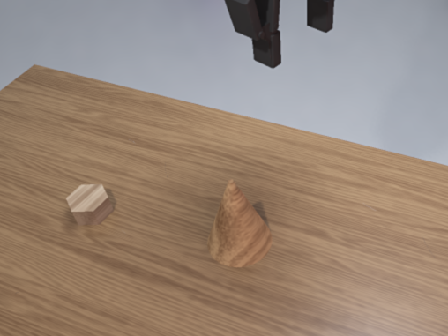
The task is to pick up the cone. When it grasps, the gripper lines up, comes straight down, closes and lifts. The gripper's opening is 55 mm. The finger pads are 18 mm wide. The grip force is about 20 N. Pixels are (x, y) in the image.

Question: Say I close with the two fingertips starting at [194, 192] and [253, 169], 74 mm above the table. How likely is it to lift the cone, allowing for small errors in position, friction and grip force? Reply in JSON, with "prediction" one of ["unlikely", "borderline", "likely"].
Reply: {"prediction": "borderline"}
